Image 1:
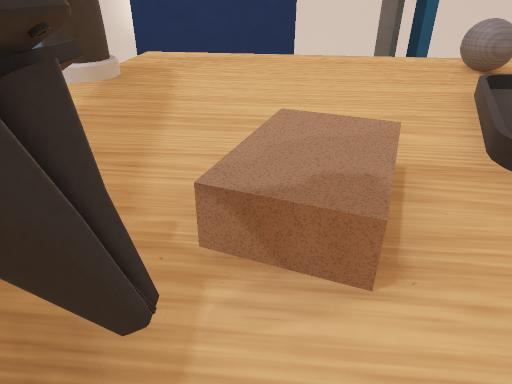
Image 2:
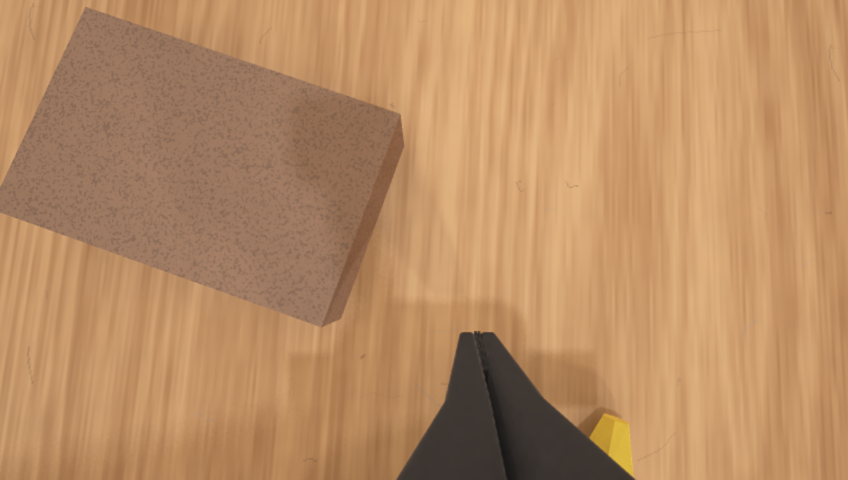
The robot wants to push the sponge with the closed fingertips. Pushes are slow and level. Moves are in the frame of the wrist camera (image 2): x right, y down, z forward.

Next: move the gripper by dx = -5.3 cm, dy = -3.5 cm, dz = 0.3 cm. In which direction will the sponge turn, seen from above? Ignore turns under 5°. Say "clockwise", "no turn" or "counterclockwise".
no turn

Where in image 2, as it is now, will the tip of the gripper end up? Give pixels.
(327, 240)

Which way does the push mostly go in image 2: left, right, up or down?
left

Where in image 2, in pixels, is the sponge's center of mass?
(222, 173)

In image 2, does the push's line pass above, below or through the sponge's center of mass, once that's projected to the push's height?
Through it

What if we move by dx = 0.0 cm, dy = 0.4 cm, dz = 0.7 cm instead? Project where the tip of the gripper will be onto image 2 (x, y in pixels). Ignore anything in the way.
(474, 347)
